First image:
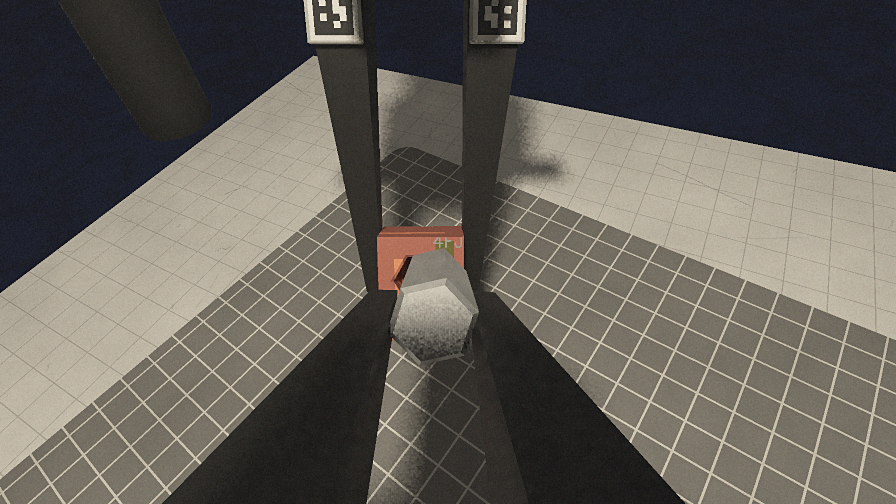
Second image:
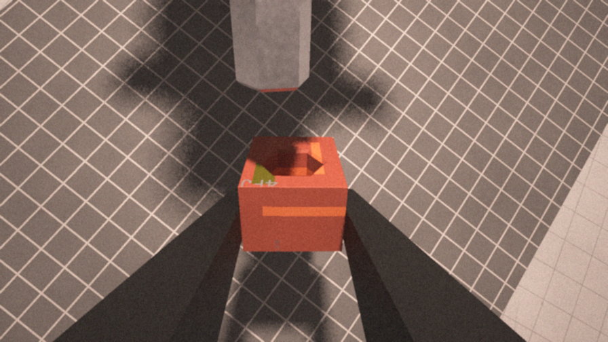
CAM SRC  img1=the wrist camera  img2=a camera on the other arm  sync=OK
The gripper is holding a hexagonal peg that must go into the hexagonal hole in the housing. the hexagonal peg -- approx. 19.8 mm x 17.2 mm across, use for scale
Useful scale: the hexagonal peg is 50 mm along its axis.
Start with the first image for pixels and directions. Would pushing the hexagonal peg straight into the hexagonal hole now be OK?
No. Tilt the hexagonal peg's back end 4.6° down in the image, pivoting on its tip. Twist it 12.7° clockwise, as seen from its back end. Move the hexagonal peg 0.51 cm left and 0.94 cm down in the image. Then push it straight in.
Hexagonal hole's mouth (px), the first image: (422, 281)
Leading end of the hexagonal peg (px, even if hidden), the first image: (435, 277)
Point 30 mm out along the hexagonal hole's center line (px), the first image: (418, 308)
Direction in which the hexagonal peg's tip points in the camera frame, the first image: [-0.01, -0.13, 0.99]
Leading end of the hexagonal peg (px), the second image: (273, 82)
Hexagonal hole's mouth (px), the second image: (292, 161)
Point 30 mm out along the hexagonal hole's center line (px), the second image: (292, 69)
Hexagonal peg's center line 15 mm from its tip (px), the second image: (272, 22)
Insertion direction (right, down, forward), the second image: [-0.02, 0.89, 0.45]
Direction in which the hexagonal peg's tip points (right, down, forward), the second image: [-0.02, 0.85, 0.52]
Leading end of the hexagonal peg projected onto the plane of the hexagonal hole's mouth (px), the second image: (275, 174)
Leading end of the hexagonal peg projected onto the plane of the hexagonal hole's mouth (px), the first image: (435, 257)
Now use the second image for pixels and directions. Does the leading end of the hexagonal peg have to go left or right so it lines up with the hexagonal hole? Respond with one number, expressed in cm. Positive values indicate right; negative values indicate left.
0.54
